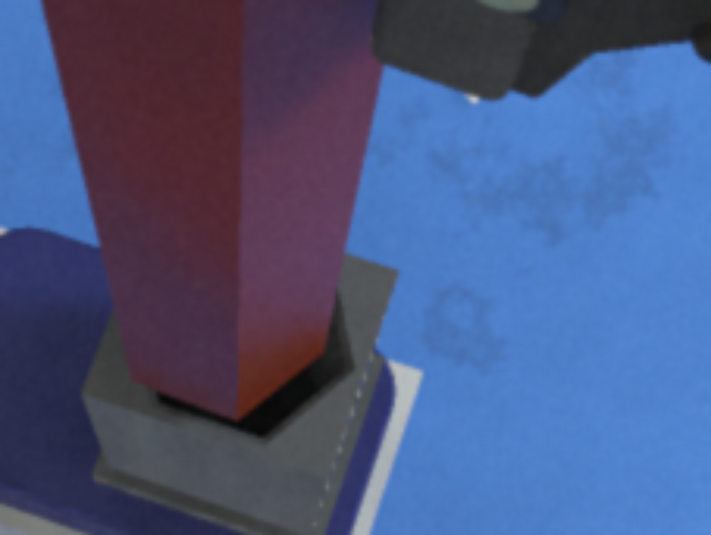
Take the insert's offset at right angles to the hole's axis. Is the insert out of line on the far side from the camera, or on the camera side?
On the far side from the camera, 1 mm.
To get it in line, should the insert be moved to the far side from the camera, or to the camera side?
To the camera side, 1 mm.
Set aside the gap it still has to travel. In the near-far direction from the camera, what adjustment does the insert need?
Move it nearer the camera.
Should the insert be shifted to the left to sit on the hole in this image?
No
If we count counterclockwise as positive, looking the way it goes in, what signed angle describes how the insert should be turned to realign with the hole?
1.5°
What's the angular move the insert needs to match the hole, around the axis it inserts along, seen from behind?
1.5 degrees counterclockwise
